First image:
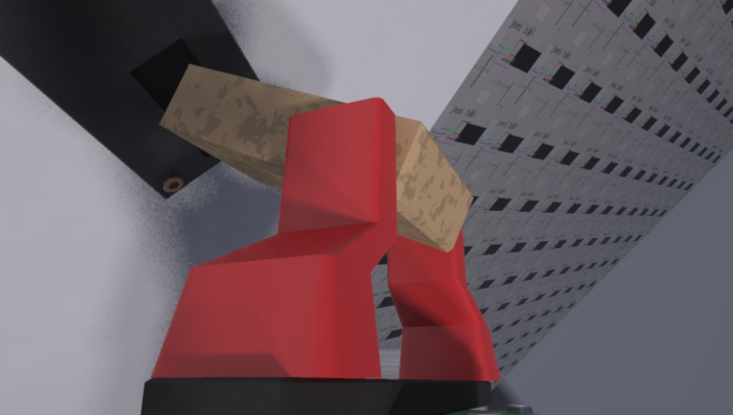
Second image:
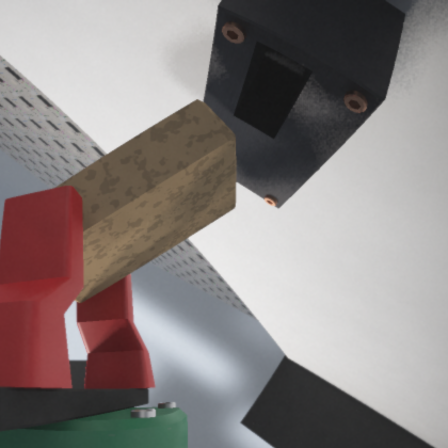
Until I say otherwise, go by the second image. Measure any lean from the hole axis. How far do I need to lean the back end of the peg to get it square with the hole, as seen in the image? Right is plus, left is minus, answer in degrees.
26°

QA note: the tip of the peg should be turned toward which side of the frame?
Left

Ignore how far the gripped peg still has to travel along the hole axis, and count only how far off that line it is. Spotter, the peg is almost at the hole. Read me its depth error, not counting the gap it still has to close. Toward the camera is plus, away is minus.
-6.6 mm

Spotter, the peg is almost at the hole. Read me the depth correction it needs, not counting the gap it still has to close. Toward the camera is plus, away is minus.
+6.6 mm

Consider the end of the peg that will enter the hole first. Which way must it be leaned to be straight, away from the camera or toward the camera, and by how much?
Away from the camera, 6°

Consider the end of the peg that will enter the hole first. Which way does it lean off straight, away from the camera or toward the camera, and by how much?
Toward the camera, 6°

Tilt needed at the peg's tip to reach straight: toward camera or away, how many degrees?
Away, 6°

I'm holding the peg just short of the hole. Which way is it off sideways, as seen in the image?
Left.

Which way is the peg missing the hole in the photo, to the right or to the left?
It's missing it to the left.

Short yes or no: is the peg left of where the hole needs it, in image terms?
Yes
